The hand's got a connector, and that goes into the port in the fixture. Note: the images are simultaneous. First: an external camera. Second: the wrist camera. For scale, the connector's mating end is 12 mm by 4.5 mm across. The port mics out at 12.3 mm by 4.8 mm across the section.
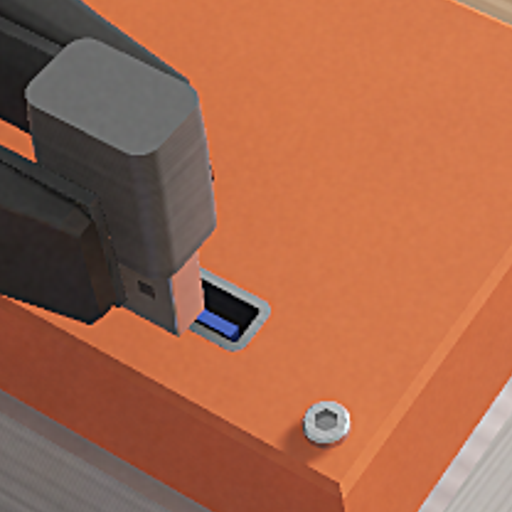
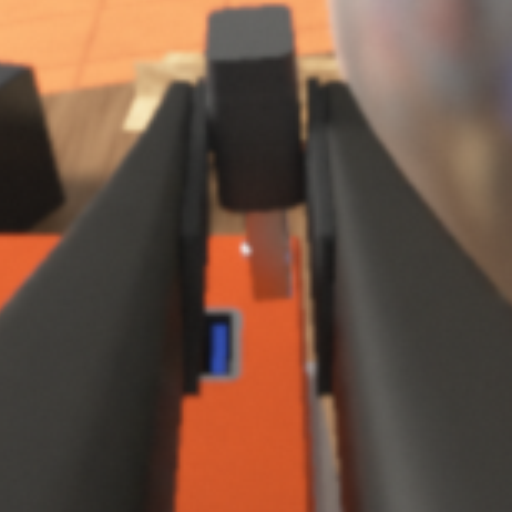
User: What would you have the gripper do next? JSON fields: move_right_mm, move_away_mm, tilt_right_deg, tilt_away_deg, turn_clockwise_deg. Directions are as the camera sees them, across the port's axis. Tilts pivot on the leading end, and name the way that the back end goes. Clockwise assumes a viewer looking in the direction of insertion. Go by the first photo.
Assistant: {"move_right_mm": 5.5, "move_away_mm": 4.4, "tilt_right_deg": -3, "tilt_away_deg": -4, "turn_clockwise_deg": 0}
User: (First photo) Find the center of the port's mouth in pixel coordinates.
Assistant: (201, 301)
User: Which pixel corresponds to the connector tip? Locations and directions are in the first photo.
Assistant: (144, 297)
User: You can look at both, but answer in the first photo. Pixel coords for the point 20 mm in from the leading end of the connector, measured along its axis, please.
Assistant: (123, 168)
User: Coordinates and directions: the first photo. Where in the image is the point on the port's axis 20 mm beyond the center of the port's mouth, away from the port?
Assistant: (175, 190)
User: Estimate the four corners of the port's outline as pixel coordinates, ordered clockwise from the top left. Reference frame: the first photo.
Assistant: (167, 260), (262, 310), (235, 344), (140, 292)
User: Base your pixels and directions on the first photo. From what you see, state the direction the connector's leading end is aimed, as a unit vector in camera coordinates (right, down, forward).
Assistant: [0.04, 0.67, 0.74]
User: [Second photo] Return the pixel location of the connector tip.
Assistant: (272, 272)
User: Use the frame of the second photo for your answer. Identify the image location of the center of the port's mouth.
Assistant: (212, 343)
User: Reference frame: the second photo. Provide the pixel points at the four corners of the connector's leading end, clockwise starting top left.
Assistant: (253, 245), (290, 243), (293, 300), (252, 303)
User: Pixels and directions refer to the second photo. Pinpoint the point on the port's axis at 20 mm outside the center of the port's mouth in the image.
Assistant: (210, 192)
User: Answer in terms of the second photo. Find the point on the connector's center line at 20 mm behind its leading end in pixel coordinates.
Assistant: (257, 115)
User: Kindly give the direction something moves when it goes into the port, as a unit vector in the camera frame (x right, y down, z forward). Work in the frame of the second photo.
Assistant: [0.00, 0.94, 0.33]
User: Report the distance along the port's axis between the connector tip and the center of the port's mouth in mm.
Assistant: 9.8 mm
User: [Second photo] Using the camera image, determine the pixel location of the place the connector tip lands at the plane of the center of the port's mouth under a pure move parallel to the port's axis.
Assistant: (272, 345)
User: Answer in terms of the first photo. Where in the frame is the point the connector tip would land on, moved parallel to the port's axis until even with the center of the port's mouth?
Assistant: (158, 349)
